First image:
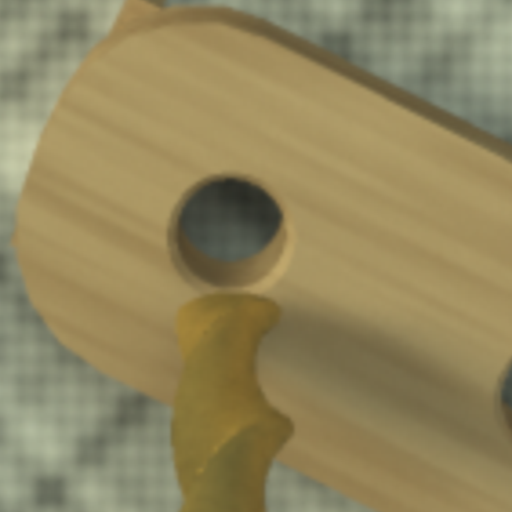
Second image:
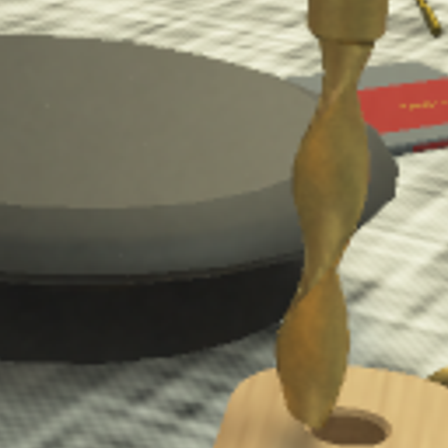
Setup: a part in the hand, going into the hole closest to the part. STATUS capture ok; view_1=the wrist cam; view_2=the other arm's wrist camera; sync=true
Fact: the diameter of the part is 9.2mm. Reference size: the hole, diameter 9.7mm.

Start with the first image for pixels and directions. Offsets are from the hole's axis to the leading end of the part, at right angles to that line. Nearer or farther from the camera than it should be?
farther
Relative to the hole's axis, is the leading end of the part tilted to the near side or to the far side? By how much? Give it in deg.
0°
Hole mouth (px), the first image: [231, 236]
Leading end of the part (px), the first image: [229, 315]
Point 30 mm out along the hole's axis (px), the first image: [232, 375]
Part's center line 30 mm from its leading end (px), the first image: [234, 473]
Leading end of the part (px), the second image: [305, 411]
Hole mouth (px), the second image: [348, 426]
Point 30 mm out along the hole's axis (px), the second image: [371, 205]
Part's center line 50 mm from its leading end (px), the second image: [345, 26]
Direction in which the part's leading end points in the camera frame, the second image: [-0.09, 0.92, 0.39]
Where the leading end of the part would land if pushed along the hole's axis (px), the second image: [303, 429]
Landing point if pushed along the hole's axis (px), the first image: [229, 304]
